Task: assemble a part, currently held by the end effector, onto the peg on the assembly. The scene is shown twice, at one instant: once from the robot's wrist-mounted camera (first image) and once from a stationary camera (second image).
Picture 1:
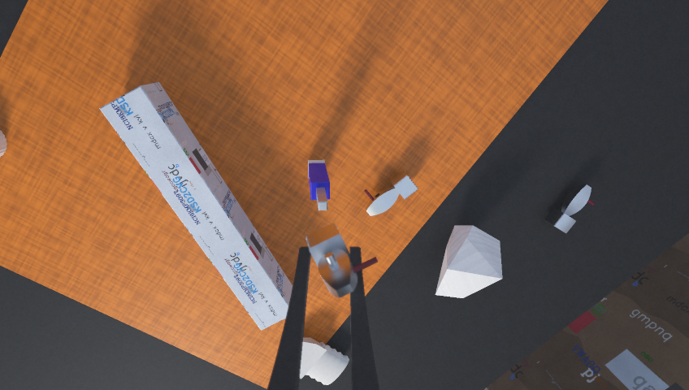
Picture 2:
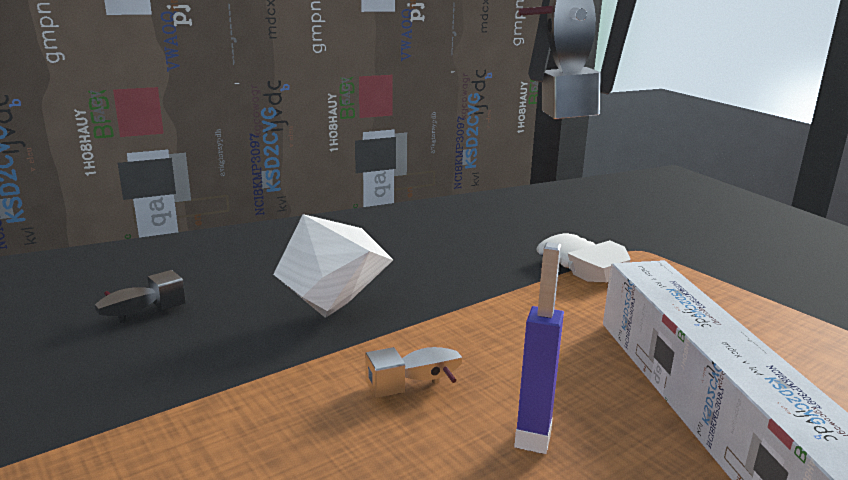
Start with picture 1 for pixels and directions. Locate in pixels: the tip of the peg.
[323, 206]

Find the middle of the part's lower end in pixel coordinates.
[326, 242]

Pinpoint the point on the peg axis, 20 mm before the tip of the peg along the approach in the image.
[325, 220]

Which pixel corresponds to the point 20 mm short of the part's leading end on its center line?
[334, 263]

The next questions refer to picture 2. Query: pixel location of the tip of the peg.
[552, 245]

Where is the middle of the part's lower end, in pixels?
[570, 112]

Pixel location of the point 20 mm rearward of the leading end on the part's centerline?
[570, 45]

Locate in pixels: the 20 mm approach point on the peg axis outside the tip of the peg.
[558, 187]

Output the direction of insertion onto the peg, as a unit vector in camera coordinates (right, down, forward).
[-0.02, 0.92, 0.38]

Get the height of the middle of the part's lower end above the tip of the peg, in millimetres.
44

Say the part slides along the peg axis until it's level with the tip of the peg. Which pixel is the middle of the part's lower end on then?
[556, 245]

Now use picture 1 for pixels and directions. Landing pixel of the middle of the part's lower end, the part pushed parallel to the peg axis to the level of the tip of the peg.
[320, 206]

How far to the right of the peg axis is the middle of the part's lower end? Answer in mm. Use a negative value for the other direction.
-1

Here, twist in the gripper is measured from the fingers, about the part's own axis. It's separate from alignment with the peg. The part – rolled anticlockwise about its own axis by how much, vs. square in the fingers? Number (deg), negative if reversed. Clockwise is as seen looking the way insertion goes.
23

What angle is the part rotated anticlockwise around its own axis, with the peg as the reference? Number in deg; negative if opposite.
23

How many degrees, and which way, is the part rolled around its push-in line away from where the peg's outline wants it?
23° counterclockwise.

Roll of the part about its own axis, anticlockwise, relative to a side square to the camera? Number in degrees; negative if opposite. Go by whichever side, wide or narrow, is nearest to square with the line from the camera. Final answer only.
5

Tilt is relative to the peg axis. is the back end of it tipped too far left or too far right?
right

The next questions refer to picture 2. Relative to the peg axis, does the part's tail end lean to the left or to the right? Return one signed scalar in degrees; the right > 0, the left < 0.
-5

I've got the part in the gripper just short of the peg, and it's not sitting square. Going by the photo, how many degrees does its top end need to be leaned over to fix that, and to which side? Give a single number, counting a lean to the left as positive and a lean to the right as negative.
-5°
